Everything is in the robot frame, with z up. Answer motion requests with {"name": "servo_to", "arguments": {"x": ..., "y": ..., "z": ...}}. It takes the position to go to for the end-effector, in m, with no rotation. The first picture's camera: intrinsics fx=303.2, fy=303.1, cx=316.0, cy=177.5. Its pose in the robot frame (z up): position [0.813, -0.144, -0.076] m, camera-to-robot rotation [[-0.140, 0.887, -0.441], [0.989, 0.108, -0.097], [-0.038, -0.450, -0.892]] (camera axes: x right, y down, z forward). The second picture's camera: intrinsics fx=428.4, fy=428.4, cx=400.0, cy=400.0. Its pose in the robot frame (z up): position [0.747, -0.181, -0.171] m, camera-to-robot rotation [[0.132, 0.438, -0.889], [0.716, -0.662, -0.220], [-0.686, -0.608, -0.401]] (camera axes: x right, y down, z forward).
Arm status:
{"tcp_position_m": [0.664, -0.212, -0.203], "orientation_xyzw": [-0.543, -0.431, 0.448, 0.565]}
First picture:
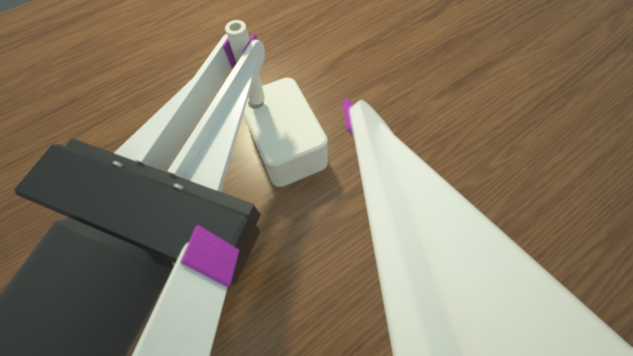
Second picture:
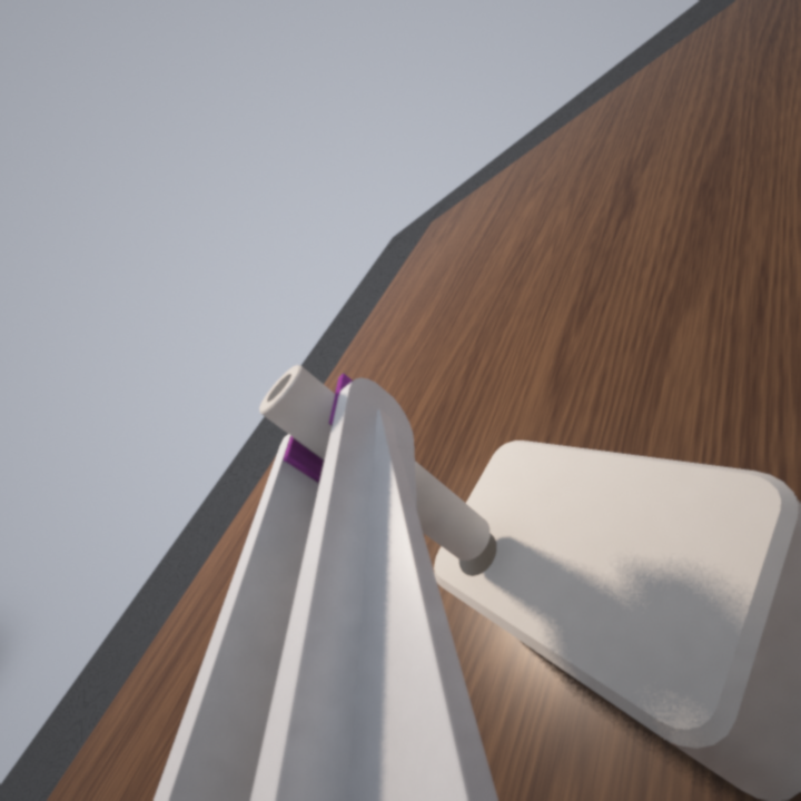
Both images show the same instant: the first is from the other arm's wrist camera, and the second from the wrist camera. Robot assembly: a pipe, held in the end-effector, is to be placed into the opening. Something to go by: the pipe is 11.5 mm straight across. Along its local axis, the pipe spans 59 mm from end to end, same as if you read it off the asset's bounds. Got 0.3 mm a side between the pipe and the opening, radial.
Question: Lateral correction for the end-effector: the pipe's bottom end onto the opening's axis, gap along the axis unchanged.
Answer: {"name": "servo_to", "arguments": {"x": 0.662, "y": -0.215, "z": -0.203}}
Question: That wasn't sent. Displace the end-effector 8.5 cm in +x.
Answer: {"name": "servo_to", "arguments": {"x": 0.749, "y": -0.212, "z": -0.203}}
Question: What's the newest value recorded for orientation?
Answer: [-0.543, -0.431, 0.448, 0.565]
